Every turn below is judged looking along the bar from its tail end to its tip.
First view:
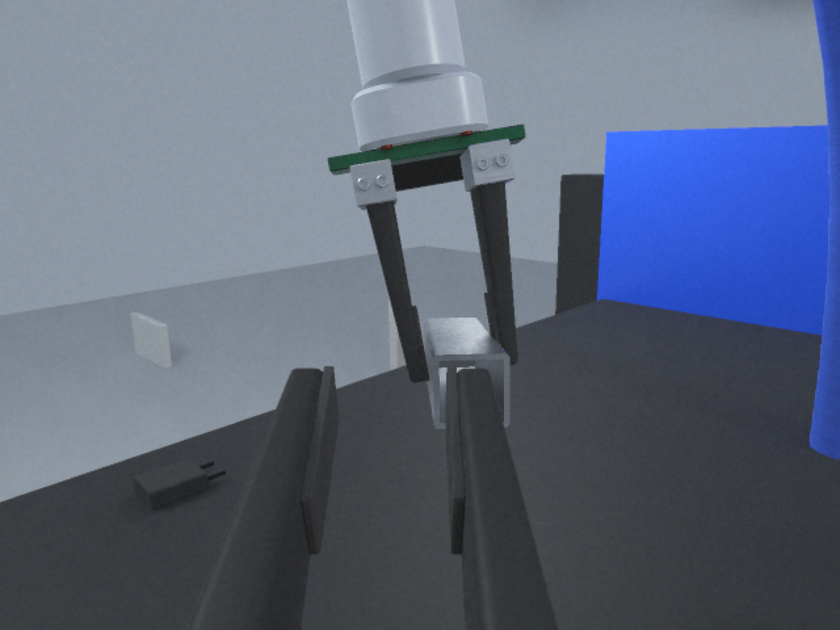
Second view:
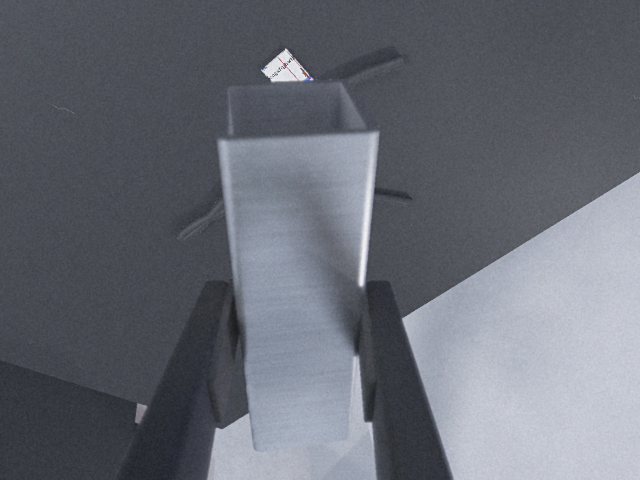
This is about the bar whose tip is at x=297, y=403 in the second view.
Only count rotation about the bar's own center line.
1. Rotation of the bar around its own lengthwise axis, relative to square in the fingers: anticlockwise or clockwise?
Anticlockwise

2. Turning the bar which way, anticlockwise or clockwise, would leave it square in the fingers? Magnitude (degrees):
8.8° clockwise

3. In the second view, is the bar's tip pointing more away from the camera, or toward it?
Away
